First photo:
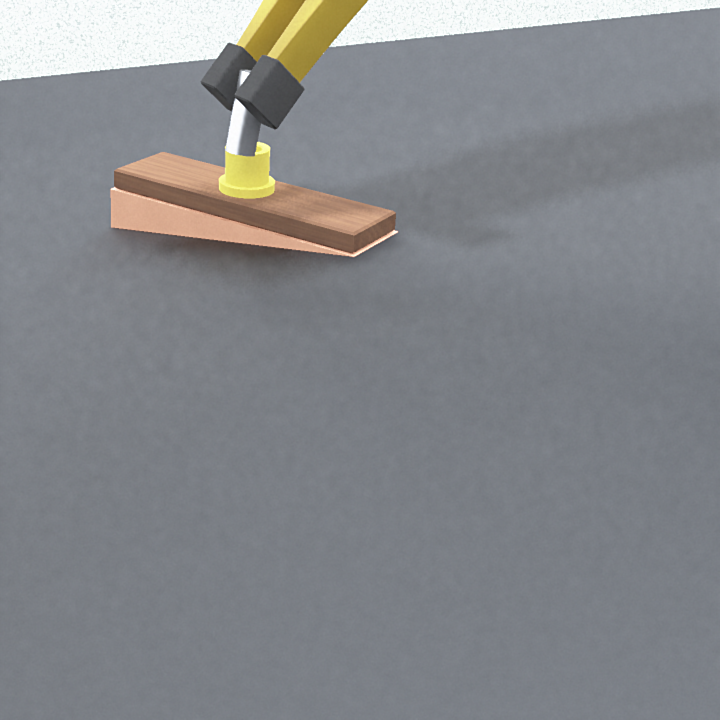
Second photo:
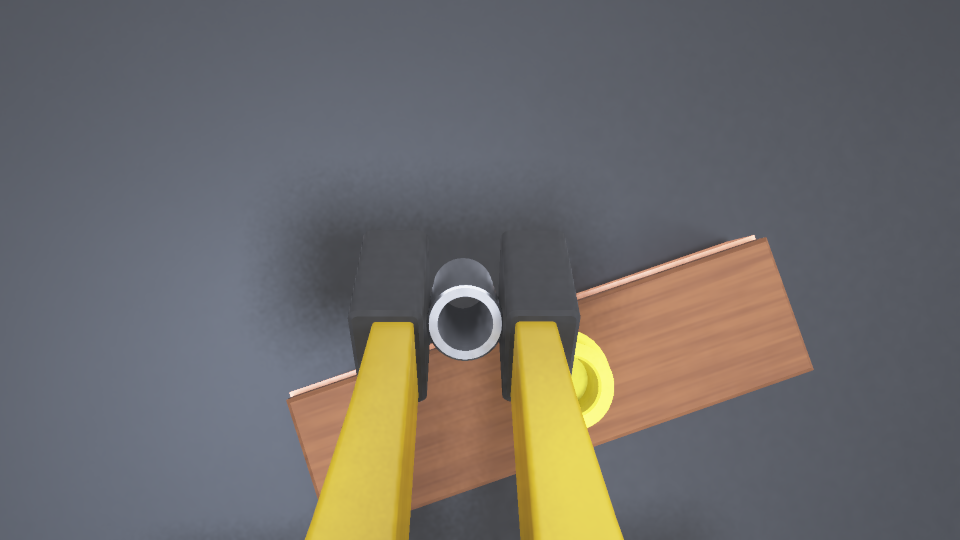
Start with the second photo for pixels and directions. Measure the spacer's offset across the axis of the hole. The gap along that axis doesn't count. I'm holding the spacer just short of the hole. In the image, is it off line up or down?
up
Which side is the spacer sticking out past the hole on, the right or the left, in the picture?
left
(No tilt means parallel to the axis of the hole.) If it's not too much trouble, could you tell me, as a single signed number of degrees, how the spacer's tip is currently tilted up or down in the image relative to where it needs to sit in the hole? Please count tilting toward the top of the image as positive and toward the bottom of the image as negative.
+12°
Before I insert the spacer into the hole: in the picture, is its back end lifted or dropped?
Dropped
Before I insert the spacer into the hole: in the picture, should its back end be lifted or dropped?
Lifted
